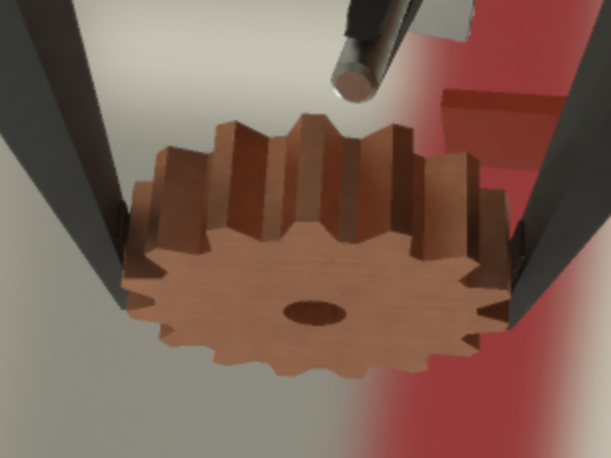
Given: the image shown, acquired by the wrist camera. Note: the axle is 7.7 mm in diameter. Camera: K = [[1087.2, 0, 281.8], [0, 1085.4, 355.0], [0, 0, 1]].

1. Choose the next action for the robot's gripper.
Swing the held cog's rear end 15.3 degrees left and 16.7 degrees toward the camera, pivoting on its leading end. Move the held cog 2 mm left and 5 mm toward the camera. Then slide it straight on.

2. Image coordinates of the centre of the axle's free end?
(353, 86)

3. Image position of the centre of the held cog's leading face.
(319, 219)

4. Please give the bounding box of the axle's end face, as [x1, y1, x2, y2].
[335, 71, 370, 101]

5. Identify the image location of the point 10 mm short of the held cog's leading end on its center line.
(316, 281)

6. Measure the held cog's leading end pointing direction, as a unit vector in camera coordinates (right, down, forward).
[0.06, -0.93, 0.36]

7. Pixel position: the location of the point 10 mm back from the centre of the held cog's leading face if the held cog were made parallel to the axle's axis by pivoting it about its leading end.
(302, 266)

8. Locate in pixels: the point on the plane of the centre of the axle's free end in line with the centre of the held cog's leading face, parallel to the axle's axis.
(358, 114)
